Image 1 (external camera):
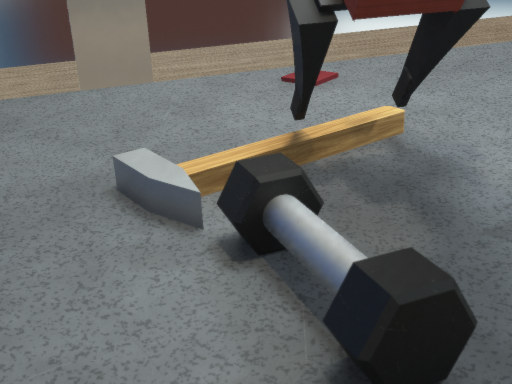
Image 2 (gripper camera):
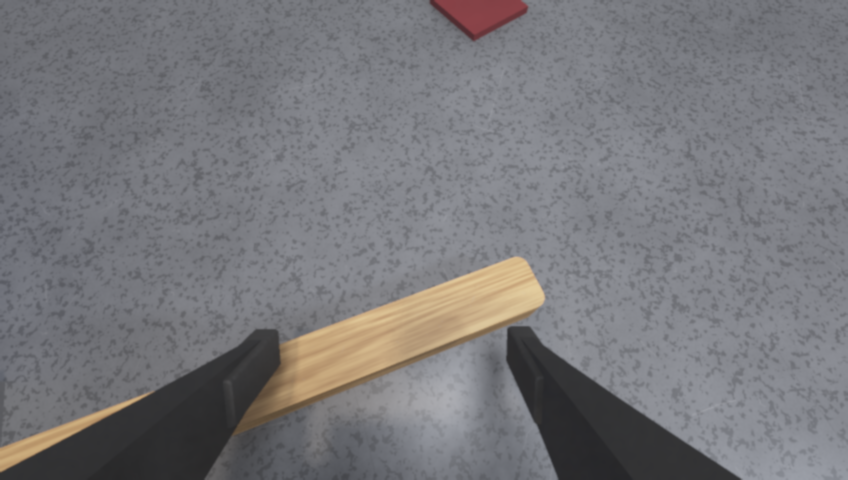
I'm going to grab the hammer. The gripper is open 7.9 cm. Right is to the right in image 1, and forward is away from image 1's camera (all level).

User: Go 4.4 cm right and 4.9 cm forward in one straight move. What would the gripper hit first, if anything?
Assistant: Nothing
